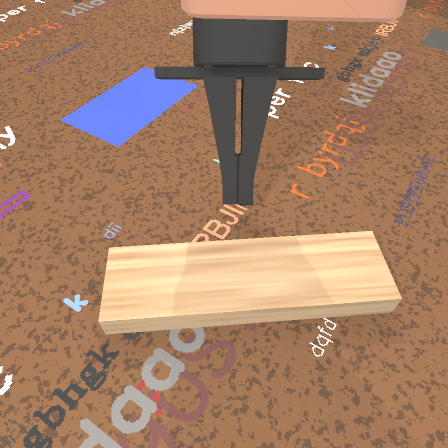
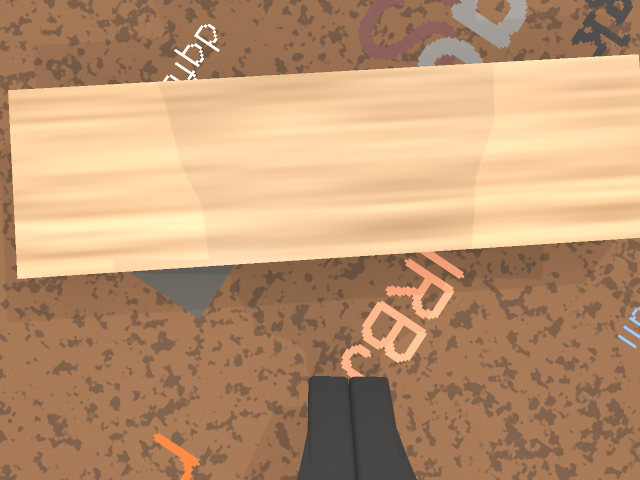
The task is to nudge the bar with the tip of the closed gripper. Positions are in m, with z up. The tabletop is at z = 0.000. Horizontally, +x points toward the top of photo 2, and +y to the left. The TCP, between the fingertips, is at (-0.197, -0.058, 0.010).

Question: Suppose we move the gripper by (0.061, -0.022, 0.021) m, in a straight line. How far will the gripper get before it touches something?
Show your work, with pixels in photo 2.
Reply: Path of the gripper's tip: (347, 393) to (463, 120)
Height above the table: 0.010 m to 0.032 m
Nothing is in the way.
Answer: All the way
